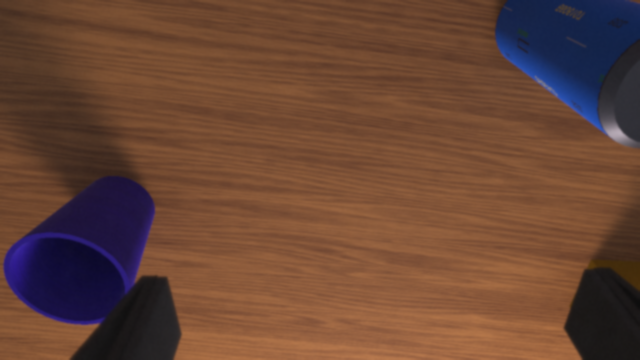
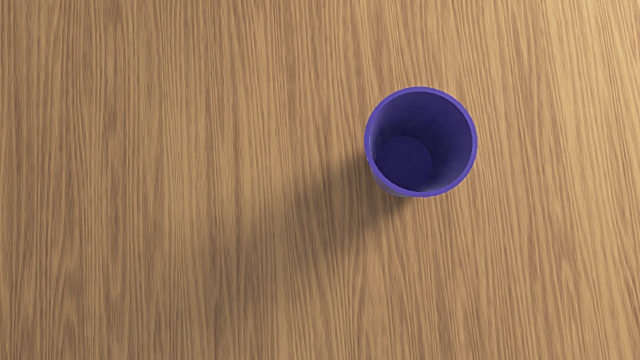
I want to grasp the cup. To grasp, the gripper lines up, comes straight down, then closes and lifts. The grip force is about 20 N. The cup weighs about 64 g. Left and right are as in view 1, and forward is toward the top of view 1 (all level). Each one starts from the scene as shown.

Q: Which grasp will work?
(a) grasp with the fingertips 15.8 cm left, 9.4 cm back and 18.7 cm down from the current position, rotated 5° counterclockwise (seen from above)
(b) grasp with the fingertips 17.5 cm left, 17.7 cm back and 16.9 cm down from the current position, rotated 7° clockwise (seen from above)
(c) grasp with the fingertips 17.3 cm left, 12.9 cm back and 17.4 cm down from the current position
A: (c)

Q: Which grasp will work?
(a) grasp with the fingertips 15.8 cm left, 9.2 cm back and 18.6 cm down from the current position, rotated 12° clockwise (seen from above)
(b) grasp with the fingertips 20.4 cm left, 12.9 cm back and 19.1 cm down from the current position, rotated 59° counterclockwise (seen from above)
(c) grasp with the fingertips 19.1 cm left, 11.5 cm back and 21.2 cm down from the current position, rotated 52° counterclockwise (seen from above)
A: (c)

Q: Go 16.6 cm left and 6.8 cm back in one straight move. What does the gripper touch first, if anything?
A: Nothing
